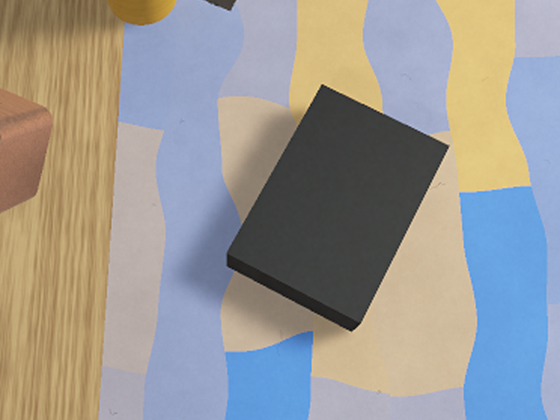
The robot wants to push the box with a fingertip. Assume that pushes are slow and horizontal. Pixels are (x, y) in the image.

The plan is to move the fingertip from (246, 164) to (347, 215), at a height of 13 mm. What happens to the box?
It slides along with almost no turn.
